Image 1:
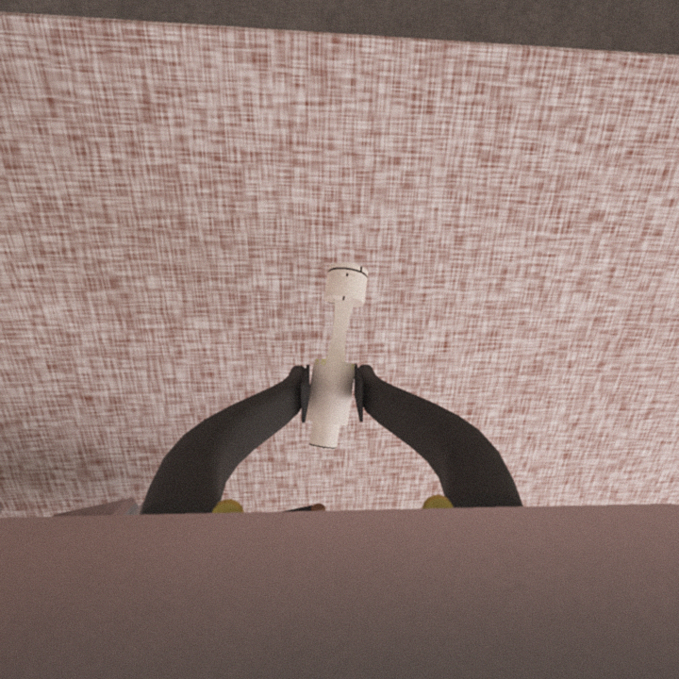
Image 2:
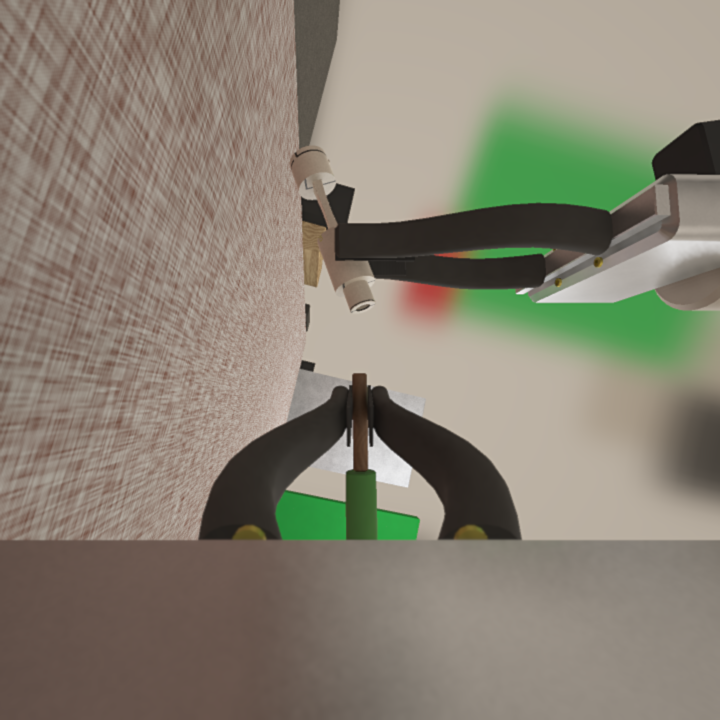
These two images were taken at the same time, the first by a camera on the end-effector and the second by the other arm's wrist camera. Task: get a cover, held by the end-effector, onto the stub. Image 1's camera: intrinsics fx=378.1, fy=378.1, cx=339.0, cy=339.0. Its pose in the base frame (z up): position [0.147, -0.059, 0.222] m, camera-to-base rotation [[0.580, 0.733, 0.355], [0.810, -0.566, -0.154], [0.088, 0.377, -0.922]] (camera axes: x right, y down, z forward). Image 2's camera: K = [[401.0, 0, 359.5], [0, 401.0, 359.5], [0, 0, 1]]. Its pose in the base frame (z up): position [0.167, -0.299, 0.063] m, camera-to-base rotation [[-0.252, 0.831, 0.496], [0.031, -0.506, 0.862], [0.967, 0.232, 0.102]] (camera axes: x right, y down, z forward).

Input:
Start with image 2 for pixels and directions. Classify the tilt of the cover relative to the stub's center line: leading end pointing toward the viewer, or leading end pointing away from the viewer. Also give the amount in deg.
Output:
8° toward
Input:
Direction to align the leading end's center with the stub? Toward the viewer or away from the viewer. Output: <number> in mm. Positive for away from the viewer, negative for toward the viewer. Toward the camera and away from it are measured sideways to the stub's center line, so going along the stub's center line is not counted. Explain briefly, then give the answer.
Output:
Image 2: leading end at (363, 307), stub at (359, 373)
Image 1: leading end at (322, 446), stub at (318, 506)
Let g be the gap along the axis, d the offset away from image 2's camera, and s the offset to the right in image 2
s ≈ 2.2 mm
In image 2 it looks 31.2 mm out along the axis: 1.0 g - 0.05 d = 31.2
In image 1 it looks 2.6 mm across the axis (right is positive): 0.99 d - 0.11 s = 2.6
Solving: g = 31.3 mm, d = 2.9 mm
Answer: -2.9
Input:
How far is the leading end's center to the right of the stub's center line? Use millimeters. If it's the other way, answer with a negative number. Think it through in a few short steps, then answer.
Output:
Leading end at (363, 307), stub at (359, 373)
Gap along the axis ≈ 31.4 mm
Pushed straight on, it lands at (364, 373)
Its miss has a component of 4.6 px to the right
Scale that way ≈ 2.14 px/mm
Offset = 4.6 / 2.14 = 2.1 mm
Answer: 2.1
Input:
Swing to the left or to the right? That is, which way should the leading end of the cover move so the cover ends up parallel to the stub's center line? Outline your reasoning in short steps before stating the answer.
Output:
Leading end at (363, 307)
50 mm back along its center line: (330, 219)
If it were straight, that would be at (361, 206)
The difference has a component of 32.2 px to the left
At about 2.01 px/mm, that's 32.2 / 2.01 = 16.0 mm
Its rear end leans asin(16.0 / 50) = 19° that way, so its leading end points to the right
Answer: Left
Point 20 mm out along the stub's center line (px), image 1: (317, 467)
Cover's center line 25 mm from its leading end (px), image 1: (330, 392)
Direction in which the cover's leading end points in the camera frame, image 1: [-0.14, 0.98, -0.17]
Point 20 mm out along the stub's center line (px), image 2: (358, 330)
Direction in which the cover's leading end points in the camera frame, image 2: [0.33, 0.92, -0.22]
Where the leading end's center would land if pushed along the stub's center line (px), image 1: (323, 509)
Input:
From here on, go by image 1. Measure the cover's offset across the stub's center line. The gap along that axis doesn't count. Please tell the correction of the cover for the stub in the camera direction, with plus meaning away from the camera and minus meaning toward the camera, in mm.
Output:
+2.4 mm
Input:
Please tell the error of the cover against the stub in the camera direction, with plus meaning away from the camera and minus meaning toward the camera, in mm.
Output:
-2.4 mm
